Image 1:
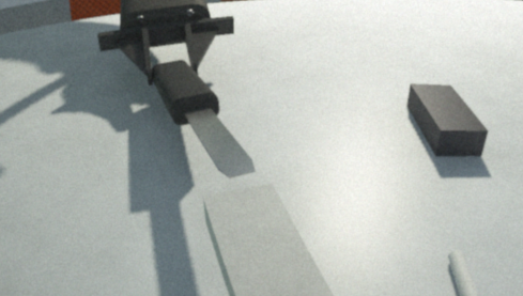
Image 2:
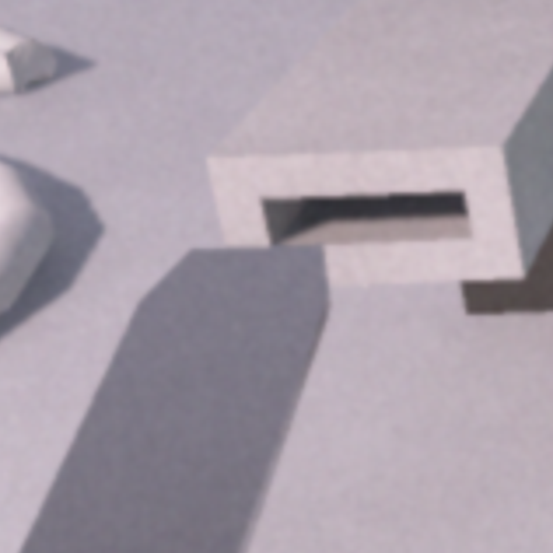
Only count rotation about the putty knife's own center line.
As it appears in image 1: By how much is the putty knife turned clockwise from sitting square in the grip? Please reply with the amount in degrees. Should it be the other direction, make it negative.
-1
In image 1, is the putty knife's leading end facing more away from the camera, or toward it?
Toward
